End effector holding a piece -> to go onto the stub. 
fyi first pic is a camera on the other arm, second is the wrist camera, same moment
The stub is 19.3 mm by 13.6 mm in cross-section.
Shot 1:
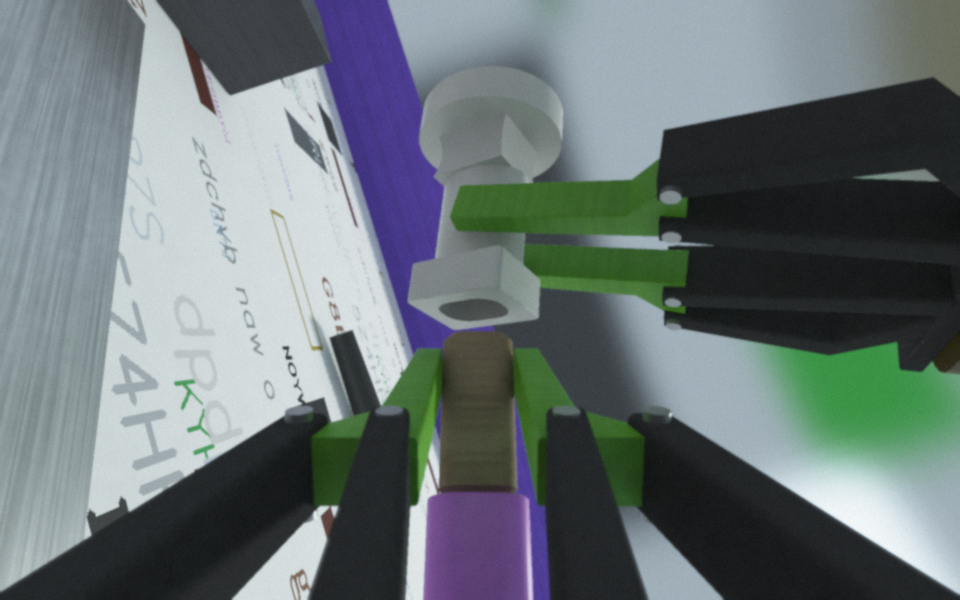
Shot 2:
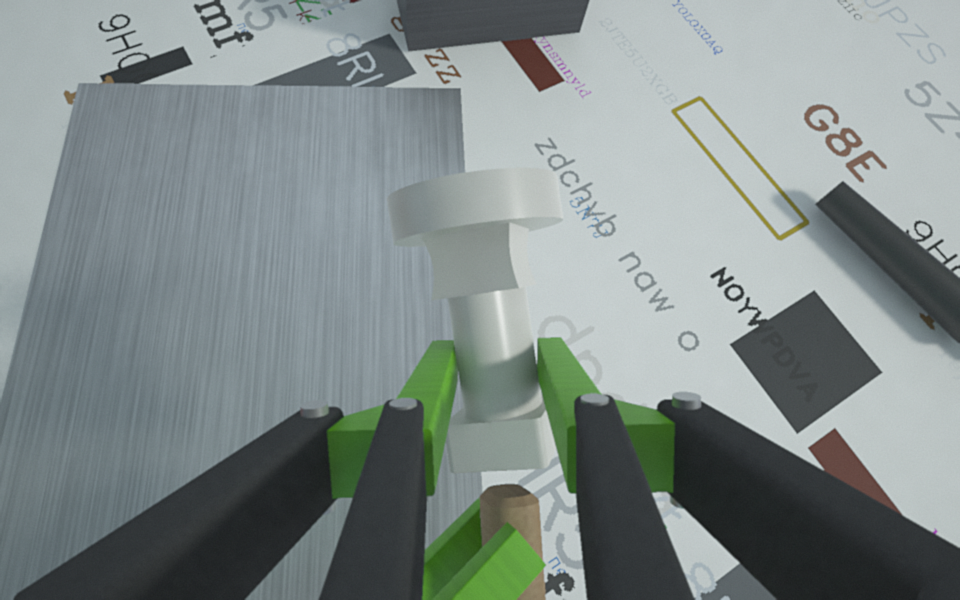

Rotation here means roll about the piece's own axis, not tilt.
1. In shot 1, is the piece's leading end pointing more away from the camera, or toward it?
Toward
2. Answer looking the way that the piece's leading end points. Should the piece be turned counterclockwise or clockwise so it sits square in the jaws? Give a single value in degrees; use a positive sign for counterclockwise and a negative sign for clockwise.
14.1
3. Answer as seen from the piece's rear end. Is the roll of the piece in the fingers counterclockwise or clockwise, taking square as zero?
Clockwise
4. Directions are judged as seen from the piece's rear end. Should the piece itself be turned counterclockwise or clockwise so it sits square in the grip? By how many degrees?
Counterclockwise, 14.1 degrees
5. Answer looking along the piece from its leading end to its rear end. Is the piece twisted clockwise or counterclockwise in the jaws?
Counterclockwise
